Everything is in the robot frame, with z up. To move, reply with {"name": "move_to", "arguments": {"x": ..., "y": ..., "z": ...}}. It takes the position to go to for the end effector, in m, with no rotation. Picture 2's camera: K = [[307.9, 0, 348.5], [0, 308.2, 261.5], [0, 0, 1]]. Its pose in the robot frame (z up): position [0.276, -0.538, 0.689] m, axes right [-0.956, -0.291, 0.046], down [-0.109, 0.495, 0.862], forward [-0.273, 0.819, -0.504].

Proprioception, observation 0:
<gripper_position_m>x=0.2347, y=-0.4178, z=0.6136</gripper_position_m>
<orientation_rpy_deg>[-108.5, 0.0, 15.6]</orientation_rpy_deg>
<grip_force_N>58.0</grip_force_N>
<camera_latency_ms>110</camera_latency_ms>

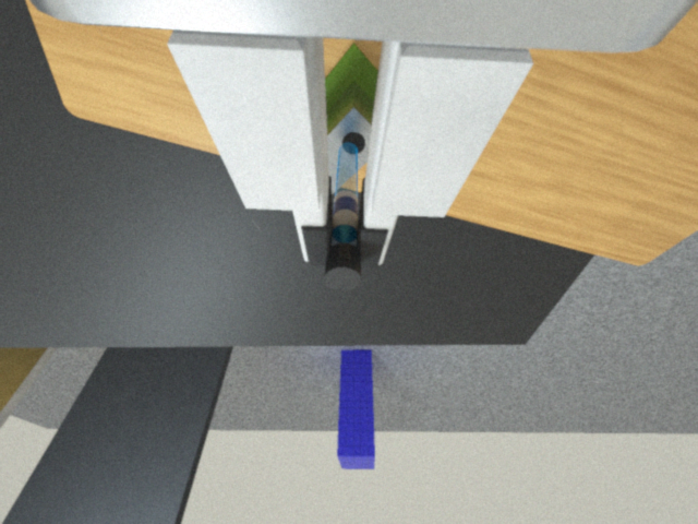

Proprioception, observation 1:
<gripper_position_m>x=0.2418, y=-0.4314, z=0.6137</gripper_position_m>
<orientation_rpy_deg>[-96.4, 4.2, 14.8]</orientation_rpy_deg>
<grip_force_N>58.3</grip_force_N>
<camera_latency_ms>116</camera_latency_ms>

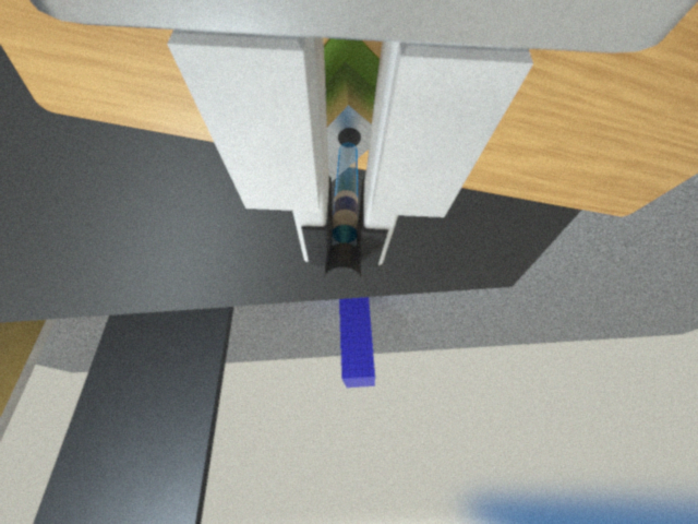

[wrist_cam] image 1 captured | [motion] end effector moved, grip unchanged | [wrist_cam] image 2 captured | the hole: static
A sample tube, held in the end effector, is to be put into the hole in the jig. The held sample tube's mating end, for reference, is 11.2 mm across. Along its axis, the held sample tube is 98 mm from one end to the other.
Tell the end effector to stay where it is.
{"name": "move_to", "arguments": {"x": 0.2418, "y": -0.4314, "z": 0.6137}}
